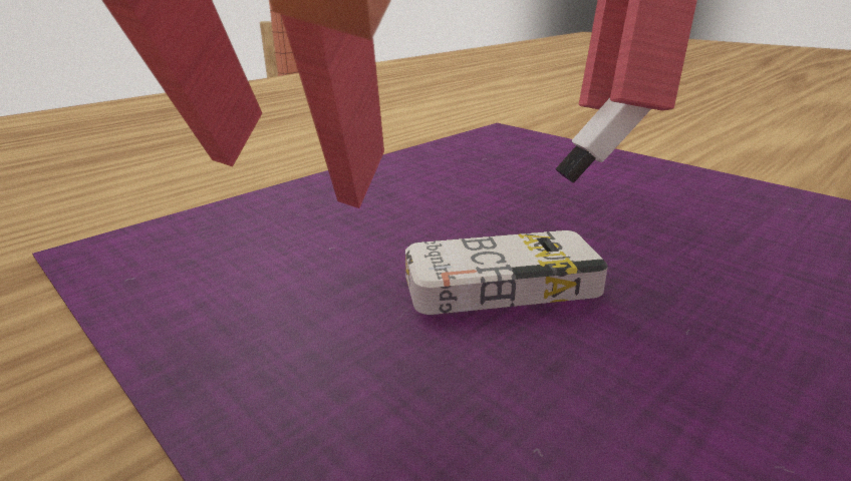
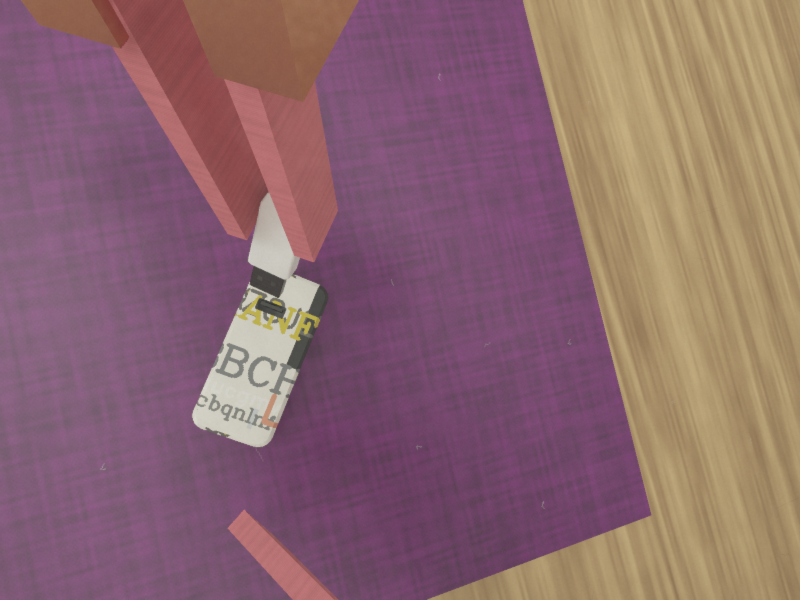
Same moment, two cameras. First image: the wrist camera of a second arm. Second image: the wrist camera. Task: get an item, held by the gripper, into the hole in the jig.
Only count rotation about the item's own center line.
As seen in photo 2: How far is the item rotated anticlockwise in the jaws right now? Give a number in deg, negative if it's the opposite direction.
+3
